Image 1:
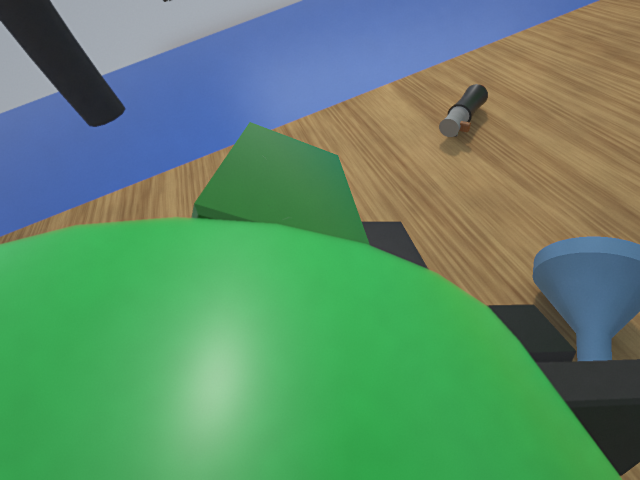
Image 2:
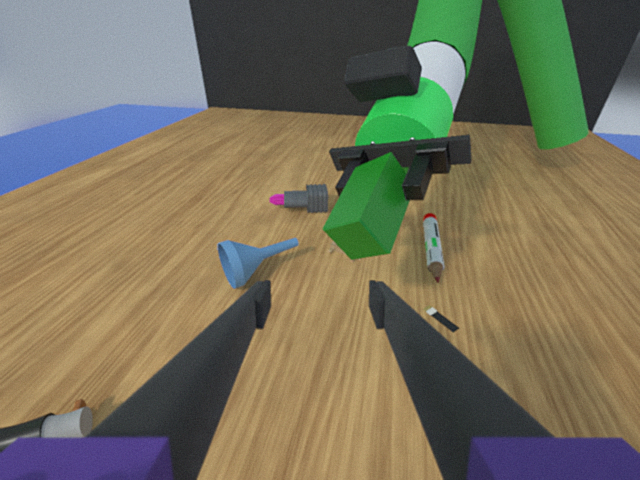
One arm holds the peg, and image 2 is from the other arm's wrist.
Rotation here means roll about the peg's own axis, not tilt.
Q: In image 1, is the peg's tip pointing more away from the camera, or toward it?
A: Away

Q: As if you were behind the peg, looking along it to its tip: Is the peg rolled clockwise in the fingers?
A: Yes

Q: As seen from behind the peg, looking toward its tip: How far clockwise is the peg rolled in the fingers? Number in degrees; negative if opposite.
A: 20
